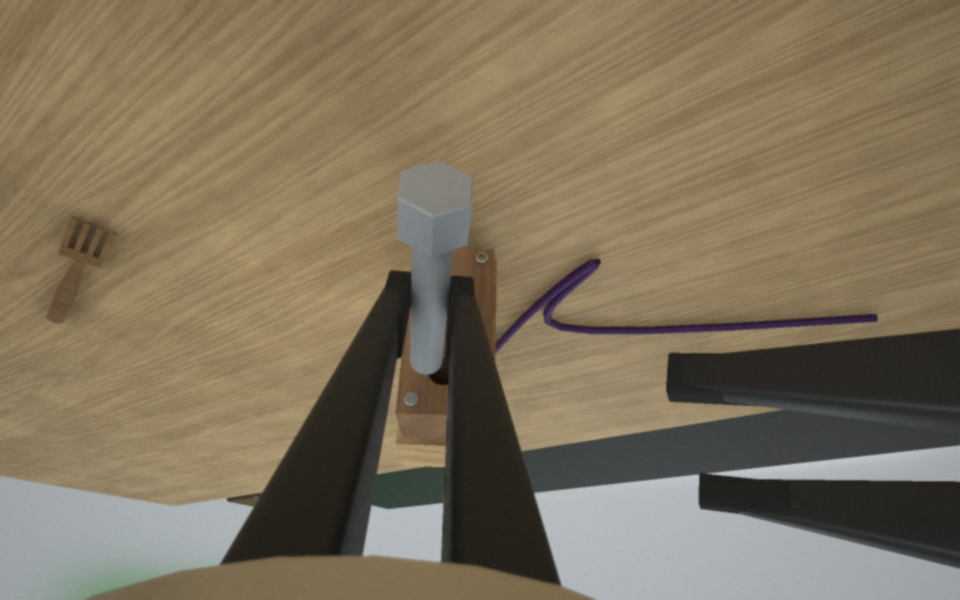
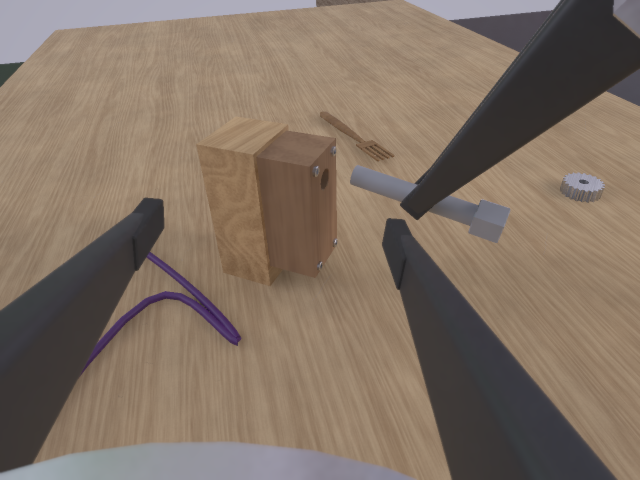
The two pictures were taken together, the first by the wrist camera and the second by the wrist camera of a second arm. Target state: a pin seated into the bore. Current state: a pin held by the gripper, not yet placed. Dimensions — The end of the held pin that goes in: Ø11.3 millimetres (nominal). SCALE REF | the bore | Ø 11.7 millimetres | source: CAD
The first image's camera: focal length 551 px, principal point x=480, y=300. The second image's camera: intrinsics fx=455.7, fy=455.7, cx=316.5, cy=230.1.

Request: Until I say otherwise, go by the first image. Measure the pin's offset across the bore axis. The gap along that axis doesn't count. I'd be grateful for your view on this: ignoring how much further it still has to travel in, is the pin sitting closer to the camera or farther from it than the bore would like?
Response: closer
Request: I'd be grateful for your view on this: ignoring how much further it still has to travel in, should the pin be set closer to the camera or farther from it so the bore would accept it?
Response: farther
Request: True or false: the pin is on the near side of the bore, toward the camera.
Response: True
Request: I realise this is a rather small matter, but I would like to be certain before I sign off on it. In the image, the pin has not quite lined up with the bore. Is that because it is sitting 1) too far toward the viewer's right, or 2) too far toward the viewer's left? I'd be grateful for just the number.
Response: 2
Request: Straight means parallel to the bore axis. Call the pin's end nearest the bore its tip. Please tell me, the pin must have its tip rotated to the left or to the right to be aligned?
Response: To the right.
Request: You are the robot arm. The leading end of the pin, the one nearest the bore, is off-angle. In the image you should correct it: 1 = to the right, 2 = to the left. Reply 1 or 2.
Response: 1
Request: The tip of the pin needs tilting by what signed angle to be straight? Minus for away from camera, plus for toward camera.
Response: -6°
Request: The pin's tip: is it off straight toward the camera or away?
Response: Toward, by 6°.
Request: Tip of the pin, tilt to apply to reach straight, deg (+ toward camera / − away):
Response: -6°
